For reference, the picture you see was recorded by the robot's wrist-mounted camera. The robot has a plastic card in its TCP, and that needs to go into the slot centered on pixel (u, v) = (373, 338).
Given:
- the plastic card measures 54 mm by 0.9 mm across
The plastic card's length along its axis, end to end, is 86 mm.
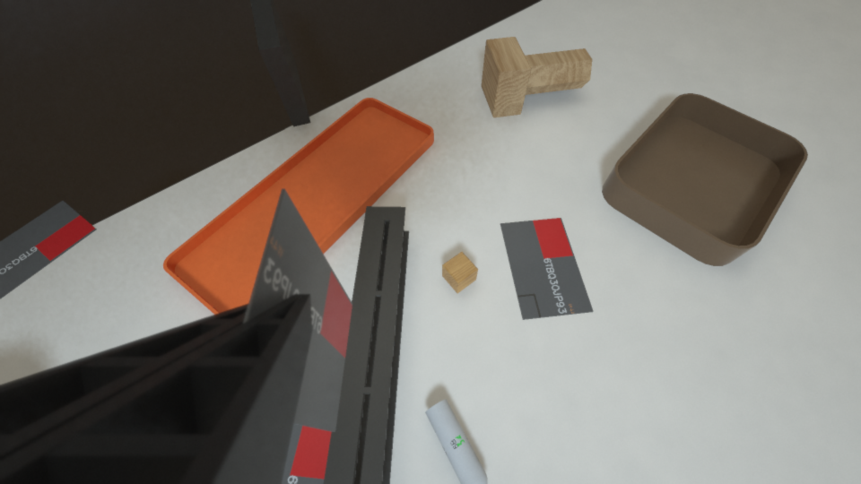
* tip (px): (343, 362)
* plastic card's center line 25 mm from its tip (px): (328, 347)
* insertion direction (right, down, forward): [0.00, 0.51, 0.86]
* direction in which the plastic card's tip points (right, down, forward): [0.00, 0.51, 0.86]
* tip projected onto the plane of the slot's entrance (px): (368, 385)
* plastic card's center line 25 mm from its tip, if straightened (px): (328, 347)

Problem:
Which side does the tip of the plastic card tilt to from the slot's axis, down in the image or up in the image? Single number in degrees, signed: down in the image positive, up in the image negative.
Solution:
0

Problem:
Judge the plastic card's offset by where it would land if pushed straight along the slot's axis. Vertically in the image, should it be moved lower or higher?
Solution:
Higher
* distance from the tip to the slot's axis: 27.6 mm
